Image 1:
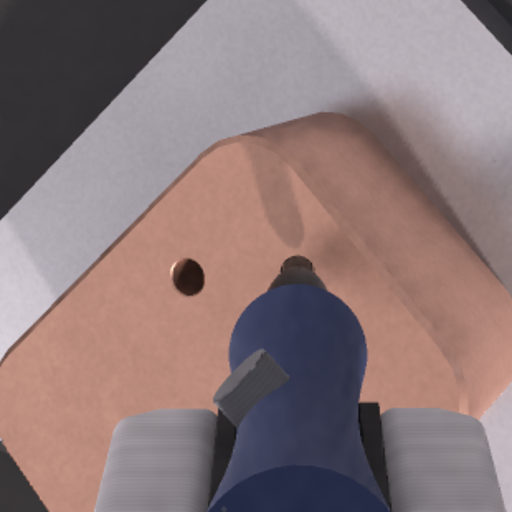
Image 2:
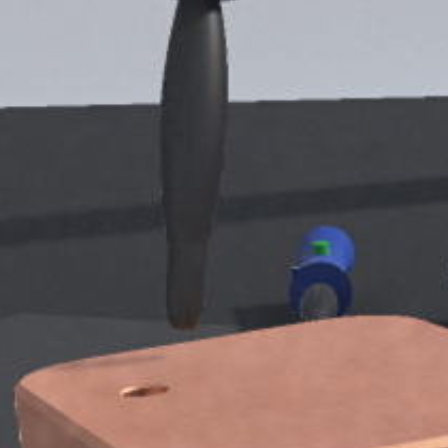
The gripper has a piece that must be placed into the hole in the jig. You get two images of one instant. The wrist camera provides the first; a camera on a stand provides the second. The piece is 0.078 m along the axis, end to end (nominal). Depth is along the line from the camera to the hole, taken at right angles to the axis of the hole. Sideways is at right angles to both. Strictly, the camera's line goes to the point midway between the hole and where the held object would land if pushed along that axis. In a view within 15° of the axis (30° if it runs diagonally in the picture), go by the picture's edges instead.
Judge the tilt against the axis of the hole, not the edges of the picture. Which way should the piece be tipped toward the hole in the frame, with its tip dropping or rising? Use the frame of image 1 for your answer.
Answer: dropping
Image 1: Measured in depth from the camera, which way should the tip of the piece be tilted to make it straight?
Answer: Toward the camera
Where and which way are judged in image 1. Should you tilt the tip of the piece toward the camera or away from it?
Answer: toward
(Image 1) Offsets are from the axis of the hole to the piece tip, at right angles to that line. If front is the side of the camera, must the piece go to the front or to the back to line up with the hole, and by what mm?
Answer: To the back, 14.7 mm.
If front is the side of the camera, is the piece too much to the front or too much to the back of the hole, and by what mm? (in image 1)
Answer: Too much to the front, 14.7 mm.
